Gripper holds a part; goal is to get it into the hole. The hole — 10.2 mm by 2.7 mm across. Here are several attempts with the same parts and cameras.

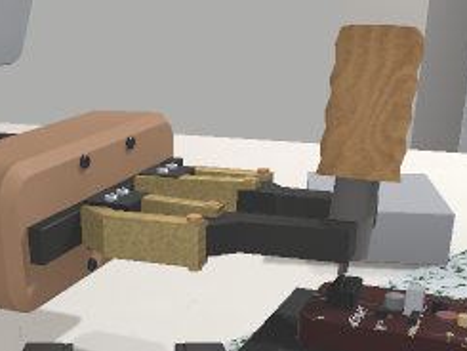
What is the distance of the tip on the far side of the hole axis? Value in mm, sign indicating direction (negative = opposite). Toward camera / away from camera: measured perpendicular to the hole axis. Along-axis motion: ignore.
-1

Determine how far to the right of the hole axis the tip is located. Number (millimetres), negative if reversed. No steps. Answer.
-1

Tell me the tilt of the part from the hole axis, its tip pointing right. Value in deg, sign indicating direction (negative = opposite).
-3.6

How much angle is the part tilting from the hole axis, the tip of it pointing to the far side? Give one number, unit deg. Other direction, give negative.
-11.2

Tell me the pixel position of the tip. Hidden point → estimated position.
[342, 273]

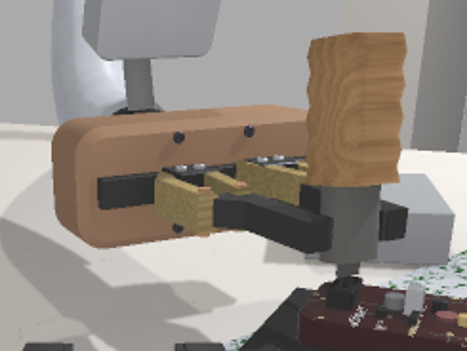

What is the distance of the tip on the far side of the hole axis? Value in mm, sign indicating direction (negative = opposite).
3

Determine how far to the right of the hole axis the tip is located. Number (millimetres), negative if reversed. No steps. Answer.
0

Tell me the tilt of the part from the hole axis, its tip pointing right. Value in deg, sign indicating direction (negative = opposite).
3.4

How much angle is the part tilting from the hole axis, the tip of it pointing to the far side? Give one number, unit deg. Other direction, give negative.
-6.6

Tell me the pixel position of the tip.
[347, 275]

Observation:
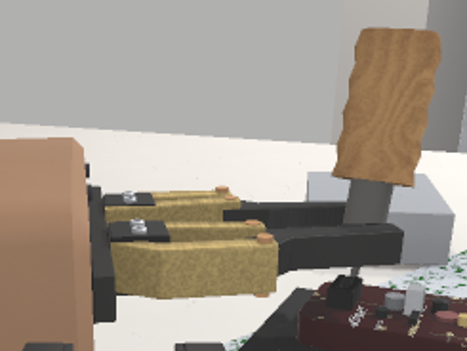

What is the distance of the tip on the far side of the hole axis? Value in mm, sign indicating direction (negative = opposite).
0

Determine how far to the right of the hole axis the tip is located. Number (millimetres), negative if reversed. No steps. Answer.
3

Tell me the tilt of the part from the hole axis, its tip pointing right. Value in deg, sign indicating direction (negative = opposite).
-5.0

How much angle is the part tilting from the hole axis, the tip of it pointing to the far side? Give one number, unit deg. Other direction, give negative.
-13.2

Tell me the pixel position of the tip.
[354, 275]
